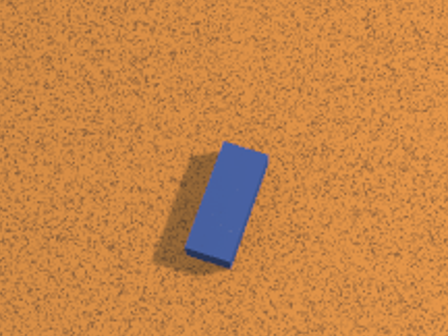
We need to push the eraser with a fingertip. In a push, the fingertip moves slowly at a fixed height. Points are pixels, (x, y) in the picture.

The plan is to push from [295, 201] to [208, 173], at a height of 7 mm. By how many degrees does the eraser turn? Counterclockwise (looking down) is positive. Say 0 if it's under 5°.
53
